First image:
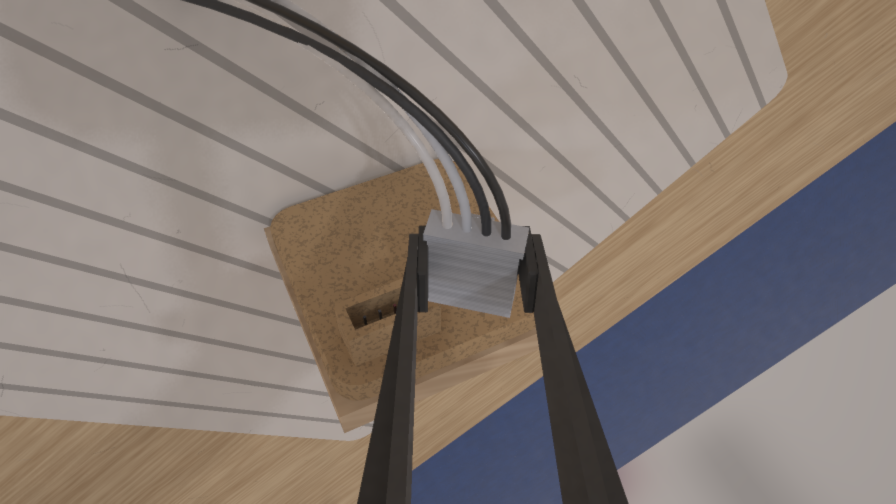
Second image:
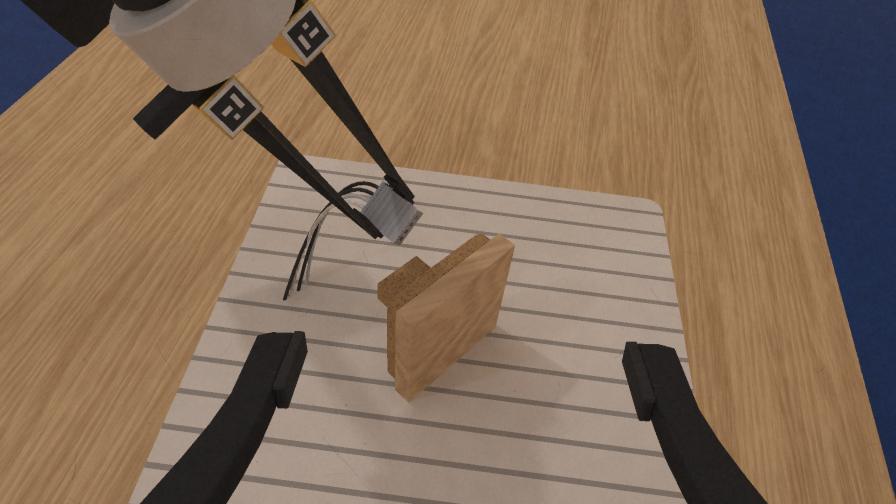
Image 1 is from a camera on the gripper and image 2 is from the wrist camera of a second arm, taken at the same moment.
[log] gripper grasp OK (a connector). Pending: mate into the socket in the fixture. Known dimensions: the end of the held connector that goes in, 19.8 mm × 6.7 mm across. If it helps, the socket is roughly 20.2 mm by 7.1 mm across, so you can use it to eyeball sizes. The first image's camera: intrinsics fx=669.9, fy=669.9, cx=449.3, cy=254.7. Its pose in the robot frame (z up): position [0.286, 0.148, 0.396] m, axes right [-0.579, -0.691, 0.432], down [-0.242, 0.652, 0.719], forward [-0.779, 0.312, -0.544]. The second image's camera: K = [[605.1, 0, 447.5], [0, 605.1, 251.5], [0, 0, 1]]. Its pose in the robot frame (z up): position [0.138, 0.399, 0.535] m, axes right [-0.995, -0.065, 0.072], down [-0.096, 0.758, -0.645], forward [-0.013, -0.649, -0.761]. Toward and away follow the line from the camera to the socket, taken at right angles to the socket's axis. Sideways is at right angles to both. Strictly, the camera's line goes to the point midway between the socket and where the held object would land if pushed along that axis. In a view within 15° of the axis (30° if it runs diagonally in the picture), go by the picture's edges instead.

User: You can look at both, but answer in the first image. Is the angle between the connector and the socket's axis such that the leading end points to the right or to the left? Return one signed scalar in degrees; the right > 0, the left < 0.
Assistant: -0.3

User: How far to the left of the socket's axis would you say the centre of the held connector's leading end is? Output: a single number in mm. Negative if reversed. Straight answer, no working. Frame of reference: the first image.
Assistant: -21.0

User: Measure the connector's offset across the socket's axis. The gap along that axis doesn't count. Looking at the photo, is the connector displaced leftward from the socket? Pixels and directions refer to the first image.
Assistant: No

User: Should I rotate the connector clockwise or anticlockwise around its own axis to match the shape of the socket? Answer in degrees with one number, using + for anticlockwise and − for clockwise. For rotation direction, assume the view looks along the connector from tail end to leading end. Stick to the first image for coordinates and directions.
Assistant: 38.8
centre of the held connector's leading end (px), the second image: (408, 228)
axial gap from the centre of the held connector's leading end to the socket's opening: 10.5 mm
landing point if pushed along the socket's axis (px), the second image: (423, 240)
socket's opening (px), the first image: (386, 304)
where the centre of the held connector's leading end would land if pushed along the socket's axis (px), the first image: (470, 321)
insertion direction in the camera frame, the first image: [-0.01, 0.61, 0.79]

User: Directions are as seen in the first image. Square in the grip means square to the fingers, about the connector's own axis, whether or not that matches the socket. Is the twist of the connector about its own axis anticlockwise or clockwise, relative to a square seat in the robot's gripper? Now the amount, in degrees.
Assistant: clockwise, 13.7 deg

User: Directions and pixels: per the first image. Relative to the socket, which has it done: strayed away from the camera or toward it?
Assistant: toward

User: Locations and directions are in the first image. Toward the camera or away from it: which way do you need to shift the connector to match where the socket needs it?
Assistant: Away
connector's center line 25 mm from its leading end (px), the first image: (476, 232)
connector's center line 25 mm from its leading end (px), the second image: (374, 200)
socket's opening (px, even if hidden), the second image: (397, 277)
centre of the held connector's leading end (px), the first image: (471, 298)
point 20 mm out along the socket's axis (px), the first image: (381, 257)
